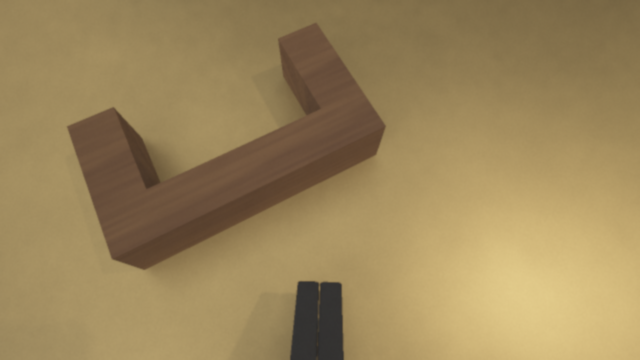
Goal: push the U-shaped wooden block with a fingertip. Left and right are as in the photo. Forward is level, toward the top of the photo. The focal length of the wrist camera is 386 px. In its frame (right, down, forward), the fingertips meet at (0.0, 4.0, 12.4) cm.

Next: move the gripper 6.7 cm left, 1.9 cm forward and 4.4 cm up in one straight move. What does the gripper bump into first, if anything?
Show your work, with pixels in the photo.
Path of the gripper's tip: (318, 305) to (32, 206)
Height above the table: 1.4 cm to 5.8 cm
Nothing is in the way.
Answer: Nothing
